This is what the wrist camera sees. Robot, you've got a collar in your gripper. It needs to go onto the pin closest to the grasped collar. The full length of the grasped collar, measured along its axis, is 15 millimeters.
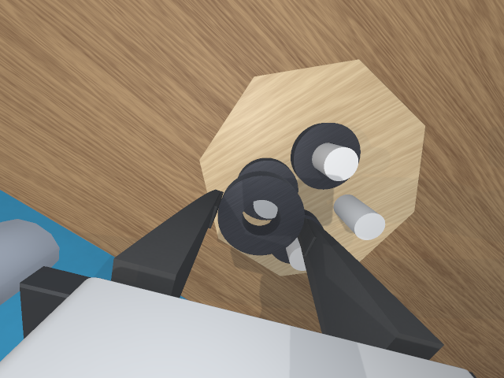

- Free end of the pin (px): (269,204)
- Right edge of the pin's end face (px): (285,201)
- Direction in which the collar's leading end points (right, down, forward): [-0.04, -0.30, 0.95]
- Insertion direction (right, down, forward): [-0.01, -0.32, 0.95]
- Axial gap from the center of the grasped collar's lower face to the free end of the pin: 9.1 mm
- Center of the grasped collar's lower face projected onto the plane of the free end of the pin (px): (259,204)
